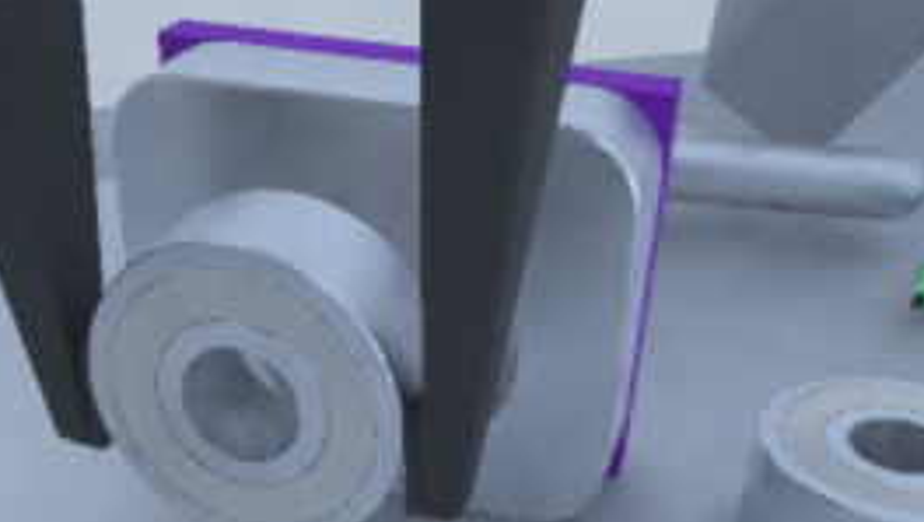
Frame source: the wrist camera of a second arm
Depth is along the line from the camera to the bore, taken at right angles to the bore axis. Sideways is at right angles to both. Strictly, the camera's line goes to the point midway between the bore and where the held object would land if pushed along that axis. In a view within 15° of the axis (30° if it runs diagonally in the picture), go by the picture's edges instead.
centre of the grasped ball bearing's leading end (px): (292, 346)
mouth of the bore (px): (380, 332)
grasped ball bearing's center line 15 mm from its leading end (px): (247, 397)
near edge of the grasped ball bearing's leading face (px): (379, 235)
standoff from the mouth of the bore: 21.0 mm
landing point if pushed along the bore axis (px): (346, 284)
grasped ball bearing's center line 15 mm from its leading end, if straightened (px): (247, 397)
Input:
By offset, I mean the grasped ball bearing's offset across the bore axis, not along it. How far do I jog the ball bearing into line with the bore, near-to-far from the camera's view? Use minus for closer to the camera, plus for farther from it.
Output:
+2.7 mm
